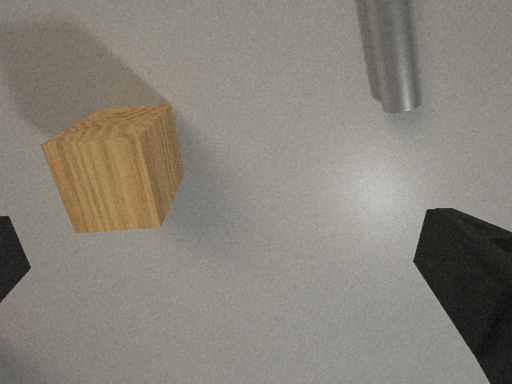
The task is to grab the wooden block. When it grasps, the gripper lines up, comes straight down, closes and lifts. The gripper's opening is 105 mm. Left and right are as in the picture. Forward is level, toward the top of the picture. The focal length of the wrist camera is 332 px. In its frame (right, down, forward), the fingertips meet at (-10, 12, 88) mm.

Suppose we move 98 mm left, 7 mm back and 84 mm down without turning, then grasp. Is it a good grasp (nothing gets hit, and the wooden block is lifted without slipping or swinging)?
No.
